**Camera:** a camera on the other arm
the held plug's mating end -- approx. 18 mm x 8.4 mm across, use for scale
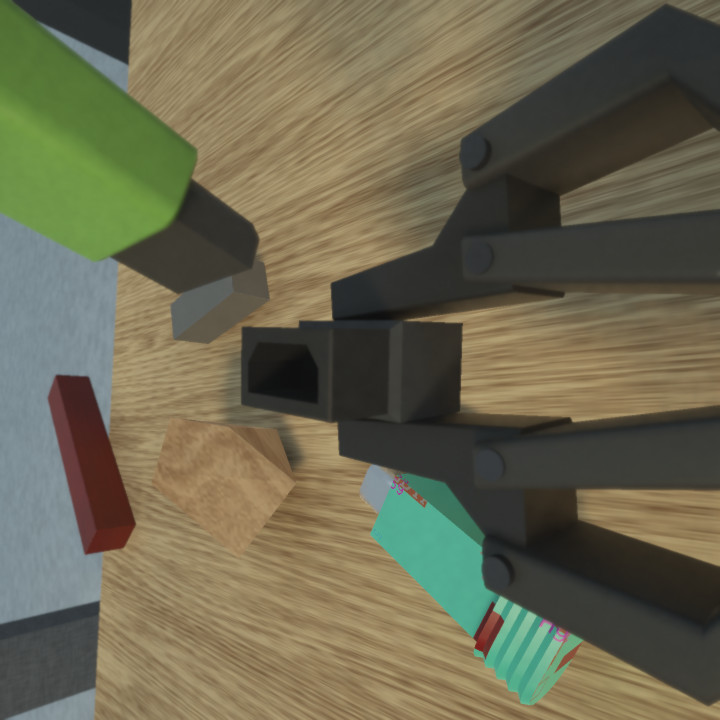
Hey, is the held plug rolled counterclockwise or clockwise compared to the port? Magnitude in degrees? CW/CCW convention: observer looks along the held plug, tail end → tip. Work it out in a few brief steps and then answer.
Across its tip, its midline runs from (213, 283) to (227, 236)
Matched to the port, that would run from (210, 284) to (230, 235)
So it's rolled about 10° counterclockwise
Answer: Counterclockwise, 10°
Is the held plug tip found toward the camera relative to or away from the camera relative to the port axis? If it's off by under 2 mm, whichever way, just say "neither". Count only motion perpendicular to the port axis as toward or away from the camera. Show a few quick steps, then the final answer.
Tip at (220, 259), port at (280, 370)
Gap along the axis ≈ 10.6 mm
Pushed straight in, it lands at (277, 266)
Its miss has a component of 5.5 px away from the camera
Scale that way ≈ 3.73 px/mm
Offset = 5.5 / 3.73 = 1.5 mm
Answer: neither
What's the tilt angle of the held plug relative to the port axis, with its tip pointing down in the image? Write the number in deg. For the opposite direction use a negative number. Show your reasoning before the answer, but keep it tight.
Tip at (220, 259)
20 mm back along its center line: (90, 175)
If it were straight, that would be at (75, 241)
The difference has a component of 68.2 px up in the image
At about 8.32 px/mm, that's 68.2 / 8.32 = 8.2 mm
Its tail end leans asin(8.2 / 20) = 24° that way, so its tip points down in the image
Answer: 24
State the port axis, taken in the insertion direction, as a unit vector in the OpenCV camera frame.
[0.69, -0.03, 0.72]
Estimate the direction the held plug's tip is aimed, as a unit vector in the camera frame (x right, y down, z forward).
[0.62, 0.38, 0.69]
